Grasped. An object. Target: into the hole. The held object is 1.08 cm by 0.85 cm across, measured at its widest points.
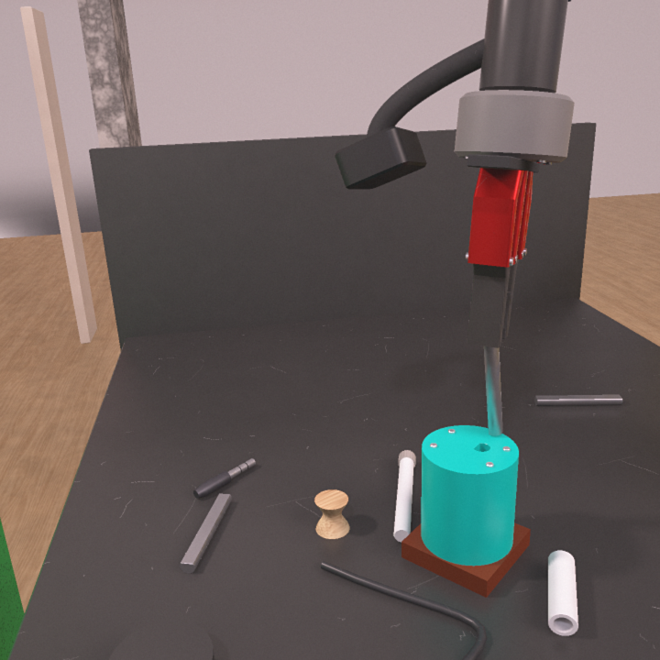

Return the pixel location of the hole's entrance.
(481, 447)
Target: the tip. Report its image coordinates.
(494, 431)
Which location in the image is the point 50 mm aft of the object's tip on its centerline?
(491, 368)
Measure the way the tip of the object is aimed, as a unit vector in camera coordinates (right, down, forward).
[0.16, 0.87, 0.47]
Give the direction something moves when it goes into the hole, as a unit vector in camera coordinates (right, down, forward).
[0.04, 0.94, 0.35]
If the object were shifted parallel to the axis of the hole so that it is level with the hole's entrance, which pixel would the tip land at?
(494, 434)
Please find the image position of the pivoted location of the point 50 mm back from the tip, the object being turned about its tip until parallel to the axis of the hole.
(498, 362)
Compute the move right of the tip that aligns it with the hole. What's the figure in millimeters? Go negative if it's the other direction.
-8.0
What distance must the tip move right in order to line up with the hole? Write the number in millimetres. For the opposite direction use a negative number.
-8.0
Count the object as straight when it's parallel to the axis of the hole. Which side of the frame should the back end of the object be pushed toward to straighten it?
Right
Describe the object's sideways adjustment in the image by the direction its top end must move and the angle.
Right, 5°
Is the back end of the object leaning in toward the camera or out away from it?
toward
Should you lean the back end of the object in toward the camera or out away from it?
away
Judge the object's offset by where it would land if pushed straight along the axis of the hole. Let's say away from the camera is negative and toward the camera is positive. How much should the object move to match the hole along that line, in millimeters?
+18.8 mm
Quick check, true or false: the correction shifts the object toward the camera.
True
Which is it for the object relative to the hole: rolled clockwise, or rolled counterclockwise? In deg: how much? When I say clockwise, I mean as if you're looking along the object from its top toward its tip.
Hard to tell from this view: somewhere between 8° clockwise and 20° counterclockwise. A closer look or another angle would help.
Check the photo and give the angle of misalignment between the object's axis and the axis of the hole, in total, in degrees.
11°
